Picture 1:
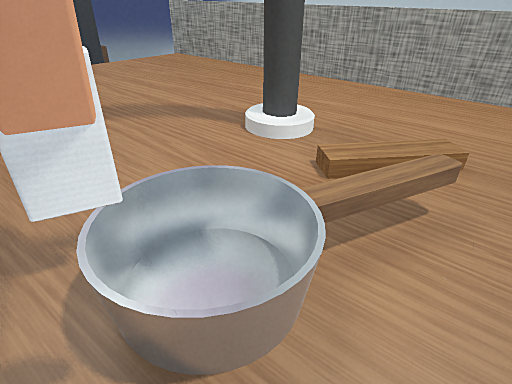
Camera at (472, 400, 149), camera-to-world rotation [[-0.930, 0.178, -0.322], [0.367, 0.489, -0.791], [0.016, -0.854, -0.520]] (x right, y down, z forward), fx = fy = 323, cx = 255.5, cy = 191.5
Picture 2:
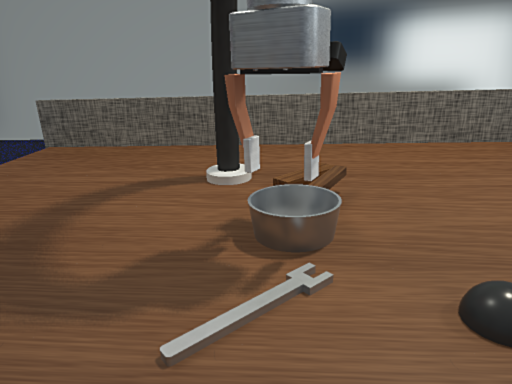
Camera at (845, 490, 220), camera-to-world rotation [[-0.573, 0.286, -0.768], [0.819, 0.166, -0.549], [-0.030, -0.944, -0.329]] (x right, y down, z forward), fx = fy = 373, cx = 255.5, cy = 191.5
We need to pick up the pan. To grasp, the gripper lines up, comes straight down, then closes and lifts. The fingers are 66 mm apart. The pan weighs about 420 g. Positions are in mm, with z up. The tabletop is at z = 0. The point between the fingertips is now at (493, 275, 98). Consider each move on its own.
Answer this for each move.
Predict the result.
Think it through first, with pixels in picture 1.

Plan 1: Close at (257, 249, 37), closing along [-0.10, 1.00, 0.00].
Open fingertips: (407, 153) and (485, 189)
Their height above the table: 37 mm
Way in: clear.
The fingers overlap it by 9 mm from their tips.
Width at the pads: 21 mm
Once gripped, the pads press on it head-on.
Weight: about 420 g
Center of mass: (228, 255), 176 mm horizontally from the middle of where it's gripped
That's more twist than the pads can resist.
Answer: It swings in the fingers, since they grip too far from its center of mass.

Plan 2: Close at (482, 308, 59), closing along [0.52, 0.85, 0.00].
Open fingertips: (72, 374) and (168, 229)
Their height above the table: 59 mm
Way in: clear.
Between the pads: nothing. They close 9 mm short of it.
Answer: The fingers miss it, and close on air.
